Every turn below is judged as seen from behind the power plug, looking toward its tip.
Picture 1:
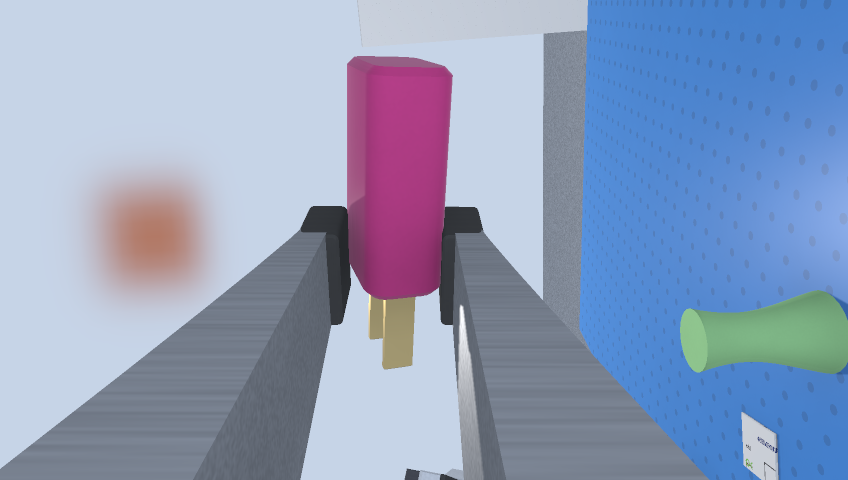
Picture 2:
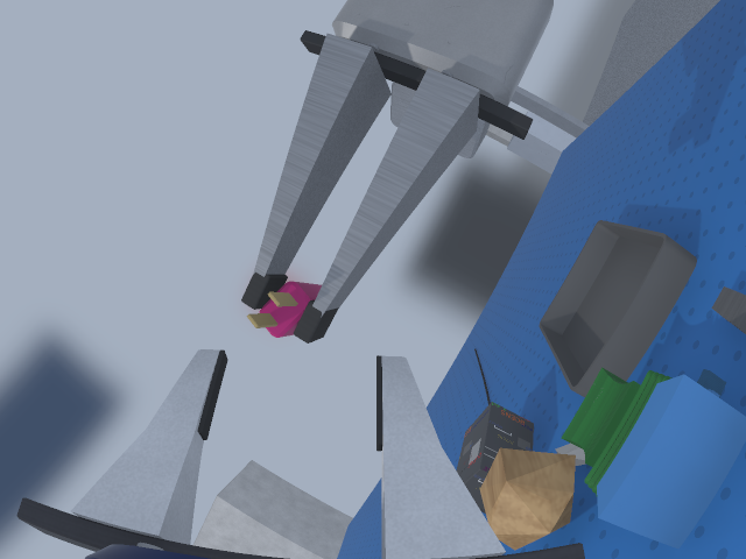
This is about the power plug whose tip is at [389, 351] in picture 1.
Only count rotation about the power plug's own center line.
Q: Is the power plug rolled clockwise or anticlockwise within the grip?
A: Anticlockwise

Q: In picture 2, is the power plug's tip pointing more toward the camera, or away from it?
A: Toward
